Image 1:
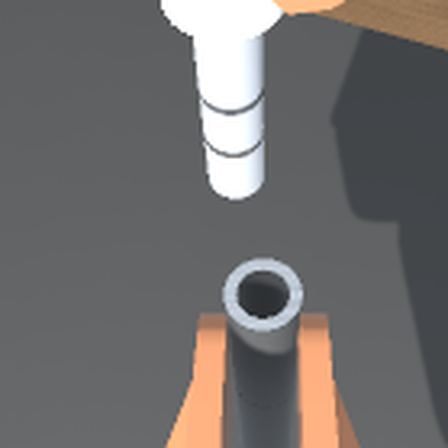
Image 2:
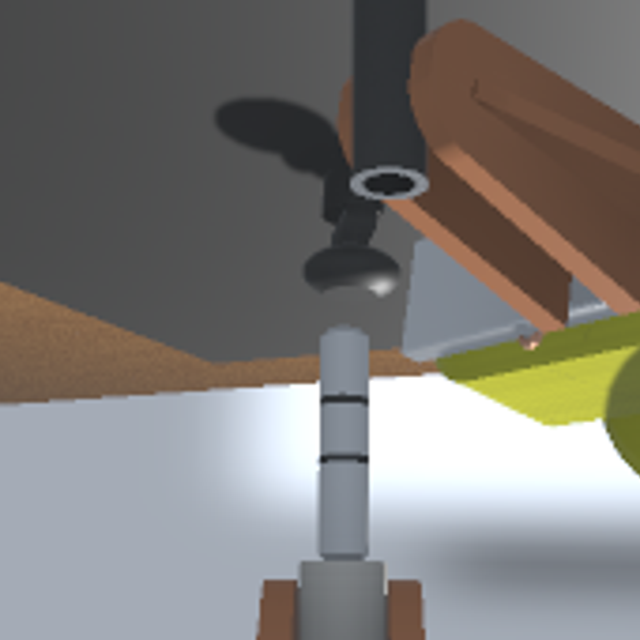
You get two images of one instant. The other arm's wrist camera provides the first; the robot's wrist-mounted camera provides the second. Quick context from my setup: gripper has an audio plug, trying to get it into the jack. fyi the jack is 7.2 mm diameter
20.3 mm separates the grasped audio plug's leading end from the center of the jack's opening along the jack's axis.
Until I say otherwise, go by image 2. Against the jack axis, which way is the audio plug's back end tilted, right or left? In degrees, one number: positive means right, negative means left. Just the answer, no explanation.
0.0
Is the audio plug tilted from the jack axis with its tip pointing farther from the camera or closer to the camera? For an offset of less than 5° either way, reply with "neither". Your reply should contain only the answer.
neither
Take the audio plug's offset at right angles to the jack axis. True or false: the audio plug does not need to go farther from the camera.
False
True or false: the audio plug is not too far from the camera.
True
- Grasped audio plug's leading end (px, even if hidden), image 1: (236, 178)
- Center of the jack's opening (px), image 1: (263, 294)
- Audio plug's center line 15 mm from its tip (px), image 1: (231, 98)
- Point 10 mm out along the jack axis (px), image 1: (262, 259)
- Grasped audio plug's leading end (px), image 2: (345, 330)
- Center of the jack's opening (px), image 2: (389, 184)
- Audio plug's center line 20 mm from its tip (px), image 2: (343, 484)
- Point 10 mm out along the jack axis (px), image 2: (388, 257)
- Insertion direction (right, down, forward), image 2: [0.01, -1.00, 0.09]
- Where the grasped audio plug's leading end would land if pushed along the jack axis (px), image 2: (346, 179)
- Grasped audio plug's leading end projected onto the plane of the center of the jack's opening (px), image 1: (242, 260)
